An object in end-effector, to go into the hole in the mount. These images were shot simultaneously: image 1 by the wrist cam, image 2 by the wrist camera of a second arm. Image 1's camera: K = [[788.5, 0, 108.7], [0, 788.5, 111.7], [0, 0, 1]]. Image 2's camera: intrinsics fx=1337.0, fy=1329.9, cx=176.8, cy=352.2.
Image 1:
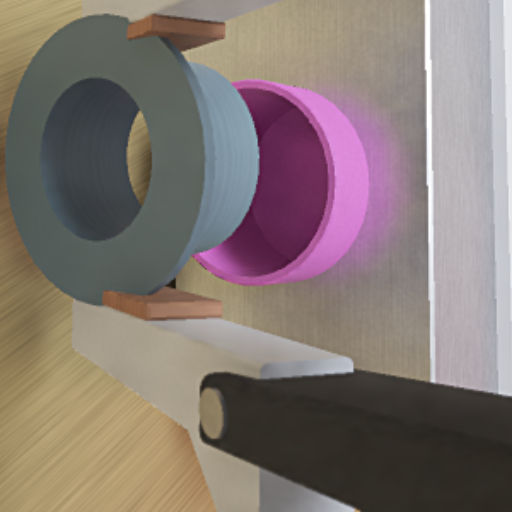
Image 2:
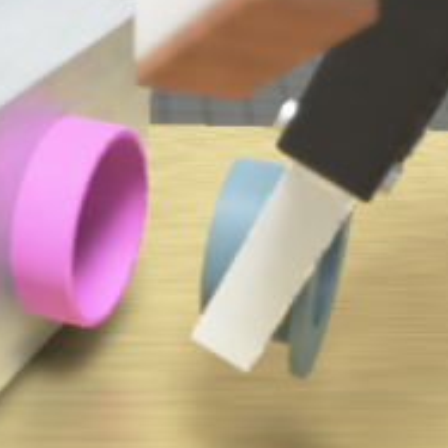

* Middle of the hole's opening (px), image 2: (111, 228)
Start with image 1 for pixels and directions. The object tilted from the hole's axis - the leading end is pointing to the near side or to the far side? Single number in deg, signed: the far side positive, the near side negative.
-1.0
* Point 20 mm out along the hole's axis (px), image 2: (213, 250)
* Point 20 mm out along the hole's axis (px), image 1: (172, 177)
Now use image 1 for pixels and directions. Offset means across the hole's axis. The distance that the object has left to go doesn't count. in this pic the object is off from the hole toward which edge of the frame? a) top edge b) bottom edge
a
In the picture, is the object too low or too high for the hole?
It's too high in the picture.
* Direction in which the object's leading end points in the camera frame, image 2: [-0.95, -0.21, 0.22]
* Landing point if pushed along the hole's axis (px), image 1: (261, 163)
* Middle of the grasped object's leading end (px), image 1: (179, 157)
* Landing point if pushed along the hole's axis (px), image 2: (104, 216)
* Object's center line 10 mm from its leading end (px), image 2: (280, 253)
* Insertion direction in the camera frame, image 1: [0.70, 0.09, 0.70]
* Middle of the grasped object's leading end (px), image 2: (224, 242)
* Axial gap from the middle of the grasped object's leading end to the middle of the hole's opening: 23.0 mm
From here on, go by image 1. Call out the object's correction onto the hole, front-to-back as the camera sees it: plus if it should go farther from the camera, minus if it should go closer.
+3.7 mm
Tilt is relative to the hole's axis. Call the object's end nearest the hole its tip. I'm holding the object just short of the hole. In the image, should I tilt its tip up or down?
Down
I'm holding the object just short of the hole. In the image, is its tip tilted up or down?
Up
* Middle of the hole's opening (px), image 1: (243, 181)
